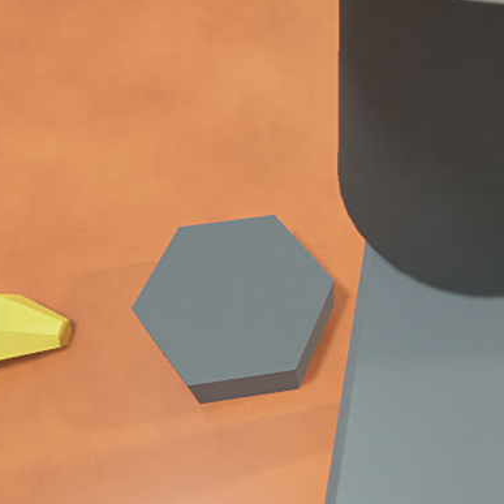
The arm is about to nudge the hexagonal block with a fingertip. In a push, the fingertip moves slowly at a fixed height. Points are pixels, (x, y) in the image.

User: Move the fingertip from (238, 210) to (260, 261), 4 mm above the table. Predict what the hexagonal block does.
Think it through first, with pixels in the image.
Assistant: In the image, it goes mostly down.
The center of mass is at (238, 307). Projected to the push's height, it's at (240, 314).
The push's line passes right of the center of mass.
Pushing down, right of the center of mass, turns it clockwise.
Answer: It slides, and turns clockwise by about 15° (seen from above).
